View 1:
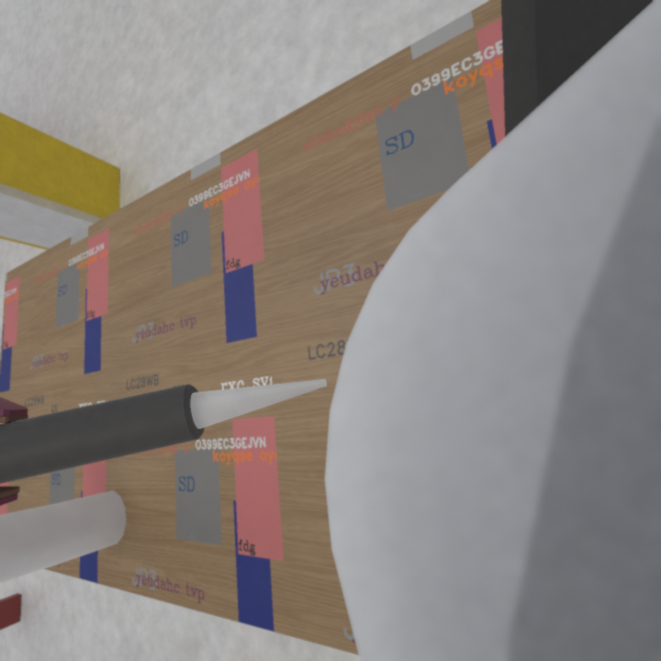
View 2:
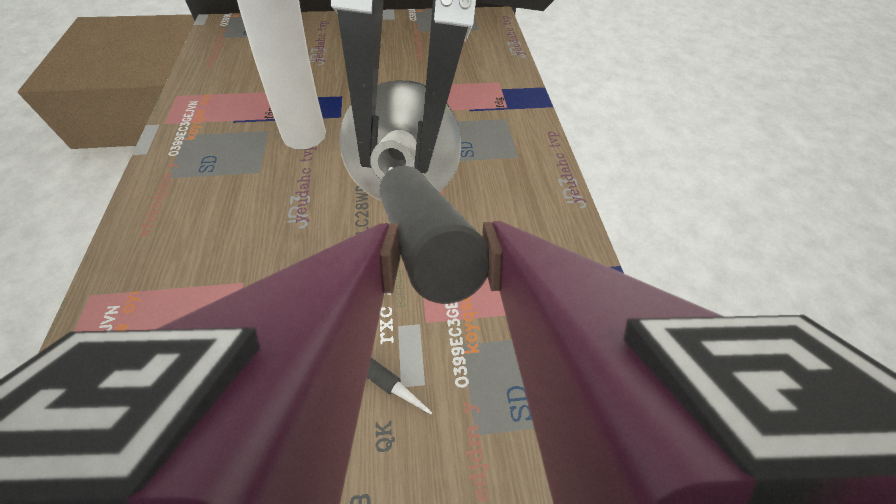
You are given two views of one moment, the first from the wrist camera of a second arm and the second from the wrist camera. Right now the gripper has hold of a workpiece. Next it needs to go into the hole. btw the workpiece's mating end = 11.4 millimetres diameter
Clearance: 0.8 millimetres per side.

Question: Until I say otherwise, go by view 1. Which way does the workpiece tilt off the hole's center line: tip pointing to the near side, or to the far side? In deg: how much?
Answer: Far side, 1 degree
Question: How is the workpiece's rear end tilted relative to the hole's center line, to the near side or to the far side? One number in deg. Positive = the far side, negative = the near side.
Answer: -1
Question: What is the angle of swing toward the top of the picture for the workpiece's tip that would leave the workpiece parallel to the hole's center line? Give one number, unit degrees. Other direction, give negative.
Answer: -12
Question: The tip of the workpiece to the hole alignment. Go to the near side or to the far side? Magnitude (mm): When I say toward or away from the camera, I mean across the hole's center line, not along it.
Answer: Near side, 2 mm
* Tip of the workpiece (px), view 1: (326, 382)
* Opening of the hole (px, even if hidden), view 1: (346, 381)
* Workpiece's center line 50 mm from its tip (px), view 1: (169, 416)
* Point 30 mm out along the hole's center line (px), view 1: (250, 381)
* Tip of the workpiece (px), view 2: (391, 169)
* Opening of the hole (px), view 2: (391, 162)
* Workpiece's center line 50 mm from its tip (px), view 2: (406, 195)
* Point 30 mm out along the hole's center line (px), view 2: (383, 176)
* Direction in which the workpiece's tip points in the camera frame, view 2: [-0.23, -0.36, 0.90]
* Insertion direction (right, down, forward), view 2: [-0.02, -0.39, 0.92]
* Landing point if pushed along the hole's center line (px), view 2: (392, 166)
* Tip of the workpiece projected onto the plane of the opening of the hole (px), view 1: (345, 382)
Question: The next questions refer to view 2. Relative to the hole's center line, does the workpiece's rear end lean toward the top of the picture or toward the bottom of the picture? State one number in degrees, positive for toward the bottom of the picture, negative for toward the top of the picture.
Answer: -1
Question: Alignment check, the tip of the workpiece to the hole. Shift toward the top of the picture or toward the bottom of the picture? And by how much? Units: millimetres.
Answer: Up, 2 mm
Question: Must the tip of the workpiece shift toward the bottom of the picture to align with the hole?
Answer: No
